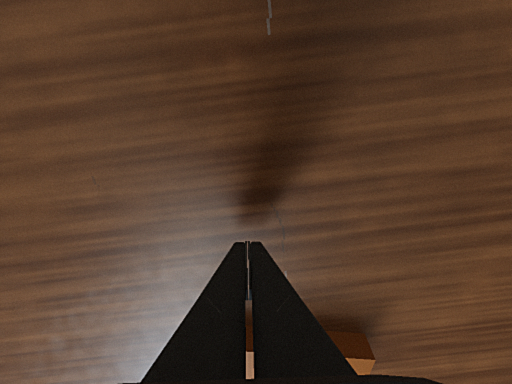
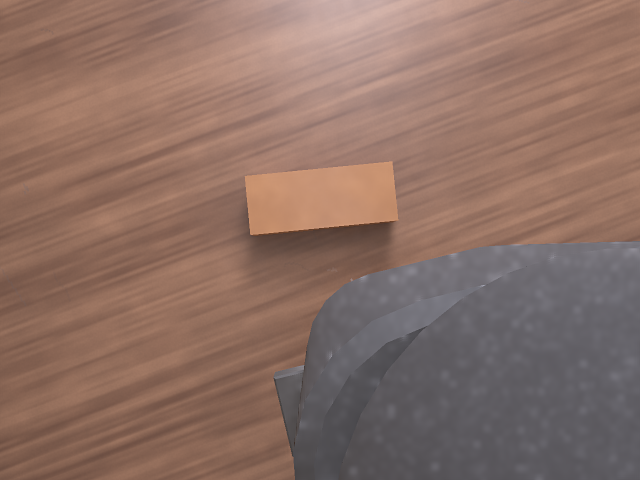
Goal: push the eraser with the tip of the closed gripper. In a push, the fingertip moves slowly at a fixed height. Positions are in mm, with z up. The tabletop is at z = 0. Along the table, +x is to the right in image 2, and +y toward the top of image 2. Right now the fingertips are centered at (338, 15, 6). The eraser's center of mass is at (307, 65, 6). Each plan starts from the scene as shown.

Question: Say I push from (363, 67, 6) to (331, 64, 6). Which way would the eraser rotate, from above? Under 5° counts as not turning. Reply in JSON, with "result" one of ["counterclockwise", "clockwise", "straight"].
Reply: {"result": "straight"}

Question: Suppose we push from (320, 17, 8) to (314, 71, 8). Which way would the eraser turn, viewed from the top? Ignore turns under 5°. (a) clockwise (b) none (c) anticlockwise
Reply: c

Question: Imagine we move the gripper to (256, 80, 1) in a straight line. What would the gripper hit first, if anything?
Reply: The eraser

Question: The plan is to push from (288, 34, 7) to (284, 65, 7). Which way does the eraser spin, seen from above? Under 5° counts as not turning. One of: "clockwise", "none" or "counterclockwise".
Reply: clockwise

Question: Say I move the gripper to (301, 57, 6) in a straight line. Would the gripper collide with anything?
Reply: Yes

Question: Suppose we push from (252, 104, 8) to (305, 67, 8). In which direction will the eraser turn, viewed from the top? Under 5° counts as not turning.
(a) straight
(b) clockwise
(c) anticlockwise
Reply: c
